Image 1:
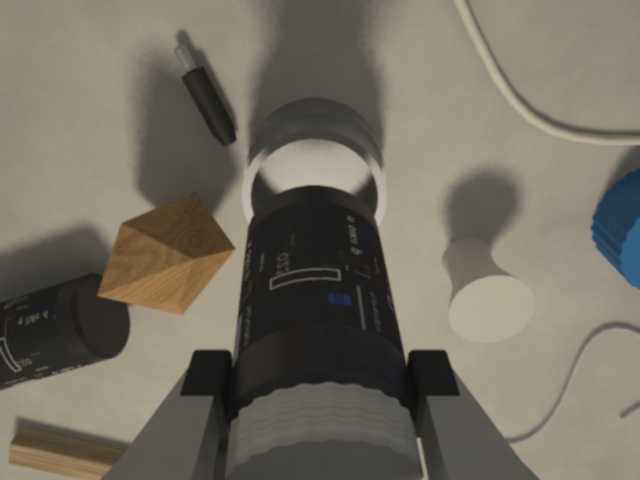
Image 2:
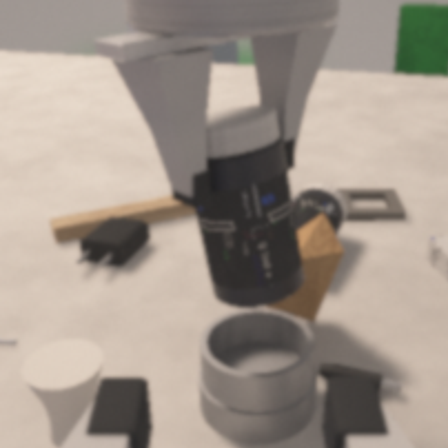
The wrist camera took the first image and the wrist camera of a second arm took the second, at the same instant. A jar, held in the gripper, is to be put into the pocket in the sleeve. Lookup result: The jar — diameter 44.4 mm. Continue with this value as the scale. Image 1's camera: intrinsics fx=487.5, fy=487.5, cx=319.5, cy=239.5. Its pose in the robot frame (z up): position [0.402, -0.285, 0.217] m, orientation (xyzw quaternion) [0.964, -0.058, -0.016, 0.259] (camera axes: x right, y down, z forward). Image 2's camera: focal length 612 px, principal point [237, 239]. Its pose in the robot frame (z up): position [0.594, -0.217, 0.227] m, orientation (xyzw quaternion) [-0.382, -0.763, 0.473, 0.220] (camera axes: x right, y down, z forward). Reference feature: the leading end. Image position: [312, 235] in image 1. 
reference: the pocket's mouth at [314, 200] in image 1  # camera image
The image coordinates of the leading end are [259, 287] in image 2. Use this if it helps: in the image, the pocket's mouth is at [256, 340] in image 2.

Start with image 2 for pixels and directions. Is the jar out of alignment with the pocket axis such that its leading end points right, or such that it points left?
Right
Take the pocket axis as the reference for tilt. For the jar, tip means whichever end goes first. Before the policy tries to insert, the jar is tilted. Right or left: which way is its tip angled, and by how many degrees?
Right, 9 degrees
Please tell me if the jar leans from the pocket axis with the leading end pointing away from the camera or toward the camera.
Toward
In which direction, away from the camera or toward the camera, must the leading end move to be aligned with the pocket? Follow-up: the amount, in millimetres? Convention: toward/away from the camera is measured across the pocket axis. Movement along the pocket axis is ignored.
1 mm away
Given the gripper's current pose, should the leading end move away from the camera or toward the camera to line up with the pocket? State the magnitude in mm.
1 mm away
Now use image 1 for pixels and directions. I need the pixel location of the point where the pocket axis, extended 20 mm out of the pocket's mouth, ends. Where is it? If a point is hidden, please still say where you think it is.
[313, 224]
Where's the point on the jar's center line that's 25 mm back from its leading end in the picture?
[315, 288]
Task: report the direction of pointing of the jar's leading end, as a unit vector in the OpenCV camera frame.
[-0.04, -0.65, 0.76]
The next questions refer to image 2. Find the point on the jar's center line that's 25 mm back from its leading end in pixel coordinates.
[250, 240]
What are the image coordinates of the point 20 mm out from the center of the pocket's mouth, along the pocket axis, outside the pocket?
[256, 307]
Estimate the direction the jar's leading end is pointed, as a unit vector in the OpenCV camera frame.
[0.18, 0.92, 0.36]
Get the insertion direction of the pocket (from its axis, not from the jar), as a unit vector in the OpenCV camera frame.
[0.03, 0.89, 0.46]
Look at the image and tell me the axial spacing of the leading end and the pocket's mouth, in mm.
32
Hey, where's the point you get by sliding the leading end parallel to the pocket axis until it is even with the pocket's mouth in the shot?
[260, 341]
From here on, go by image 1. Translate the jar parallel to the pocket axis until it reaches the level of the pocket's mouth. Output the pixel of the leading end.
[313, 196]
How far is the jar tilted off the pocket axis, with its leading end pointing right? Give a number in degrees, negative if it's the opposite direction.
-3
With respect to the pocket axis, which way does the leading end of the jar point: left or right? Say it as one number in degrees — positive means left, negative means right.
3
